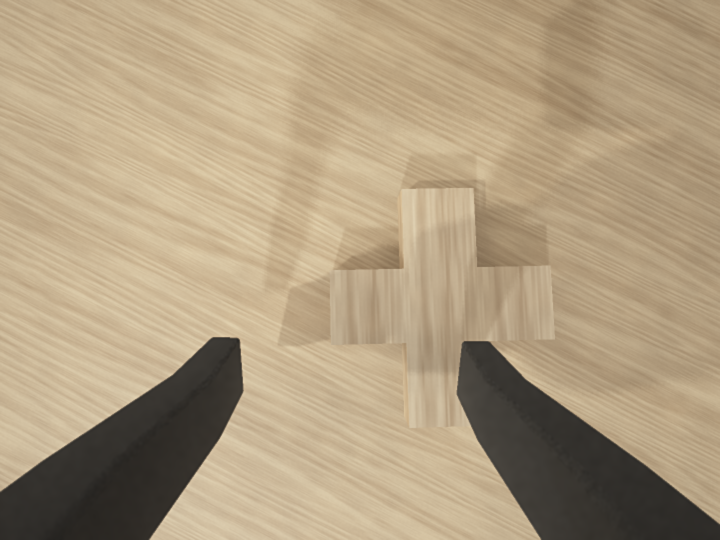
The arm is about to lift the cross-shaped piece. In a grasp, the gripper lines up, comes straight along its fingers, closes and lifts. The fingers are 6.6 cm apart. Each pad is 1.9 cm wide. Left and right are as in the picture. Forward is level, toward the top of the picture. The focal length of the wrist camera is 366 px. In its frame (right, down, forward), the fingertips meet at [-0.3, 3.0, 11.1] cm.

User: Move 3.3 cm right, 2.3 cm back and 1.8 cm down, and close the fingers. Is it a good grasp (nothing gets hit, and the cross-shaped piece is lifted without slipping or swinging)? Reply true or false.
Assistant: true

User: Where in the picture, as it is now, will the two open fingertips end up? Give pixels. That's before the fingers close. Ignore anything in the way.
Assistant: [349, 422] and [536, 424]

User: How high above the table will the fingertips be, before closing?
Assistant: 0.8 cm

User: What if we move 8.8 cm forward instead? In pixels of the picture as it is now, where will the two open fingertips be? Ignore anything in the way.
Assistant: [248, 85] and [453, 91]

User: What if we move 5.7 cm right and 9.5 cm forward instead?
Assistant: [426, 69] and [626, 75]

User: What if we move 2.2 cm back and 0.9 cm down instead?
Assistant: [248, 430] and [452, 432]

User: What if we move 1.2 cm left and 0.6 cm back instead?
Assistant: [200, 387] and [419, 390]

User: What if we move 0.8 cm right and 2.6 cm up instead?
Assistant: [244, 387] and [525, 390]

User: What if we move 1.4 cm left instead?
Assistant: [194, 366] and [412, 369]

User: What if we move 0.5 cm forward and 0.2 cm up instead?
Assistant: [240, 352] and [460, 355]
